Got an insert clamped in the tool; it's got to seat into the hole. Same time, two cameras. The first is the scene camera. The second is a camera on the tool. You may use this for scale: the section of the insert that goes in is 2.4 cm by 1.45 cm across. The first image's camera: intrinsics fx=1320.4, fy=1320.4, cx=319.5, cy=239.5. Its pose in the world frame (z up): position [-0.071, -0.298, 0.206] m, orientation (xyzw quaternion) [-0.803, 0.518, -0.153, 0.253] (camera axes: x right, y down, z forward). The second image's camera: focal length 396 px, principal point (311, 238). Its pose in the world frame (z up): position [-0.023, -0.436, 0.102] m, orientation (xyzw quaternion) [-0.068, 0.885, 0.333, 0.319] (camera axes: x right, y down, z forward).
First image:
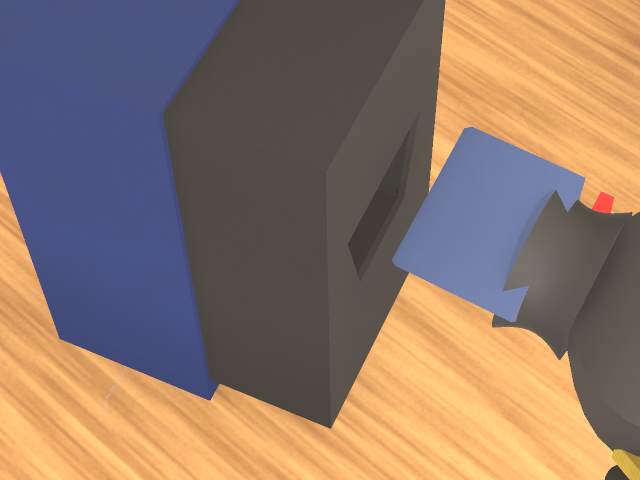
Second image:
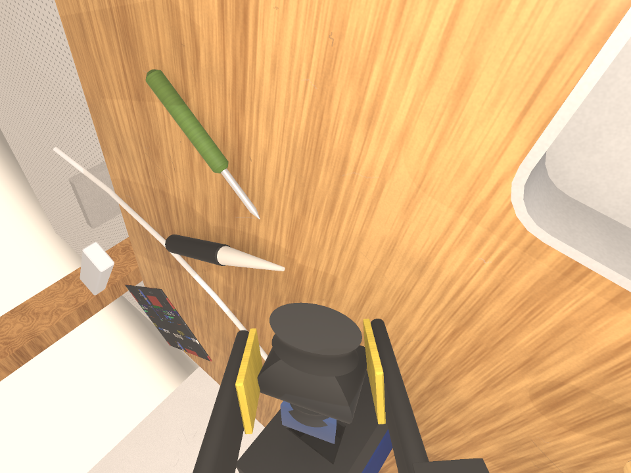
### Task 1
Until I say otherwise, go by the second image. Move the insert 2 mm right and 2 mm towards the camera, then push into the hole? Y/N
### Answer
No. Swing the insert's rear end 5° left and 3° away from the camera, pivoting on its tip. Roll it 18° clockwise, as seen from its rear end. Then make that move, and push it straight in.
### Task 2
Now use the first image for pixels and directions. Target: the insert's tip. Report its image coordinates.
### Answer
(431, 208)
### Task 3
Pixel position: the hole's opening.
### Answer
(383, 208)
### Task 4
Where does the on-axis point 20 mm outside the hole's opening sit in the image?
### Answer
(508, 252)
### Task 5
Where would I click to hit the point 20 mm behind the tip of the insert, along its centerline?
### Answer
(551, 265)
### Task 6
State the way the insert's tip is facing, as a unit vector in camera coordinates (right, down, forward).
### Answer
[-0.86, -0.43, 0.27]
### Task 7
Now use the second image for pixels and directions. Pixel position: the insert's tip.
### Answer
(313, 419)
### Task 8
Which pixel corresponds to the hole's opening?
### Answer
(319, 429)
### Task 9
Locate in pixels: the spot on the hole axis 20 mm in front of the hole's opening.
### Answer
(315, 407)
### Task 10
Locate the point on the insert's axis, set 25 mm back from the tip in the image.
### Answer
(313, 391)
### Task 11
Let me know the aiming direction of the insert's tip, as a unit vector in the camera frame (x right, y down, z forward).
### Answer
[0.00, 0.75, 0.66]
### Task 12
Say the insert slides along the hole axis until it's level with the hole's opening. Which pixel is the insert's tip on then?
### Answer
(314, 426)
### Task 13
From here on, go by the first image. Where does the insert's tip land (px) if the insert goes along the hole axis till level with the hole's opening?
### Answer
(390, 194)
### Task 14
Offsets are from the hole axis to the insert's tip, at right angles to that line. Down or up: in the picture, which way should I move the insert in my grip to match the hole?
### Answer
down
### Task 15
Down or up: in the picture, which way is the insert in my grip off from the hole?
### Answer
up
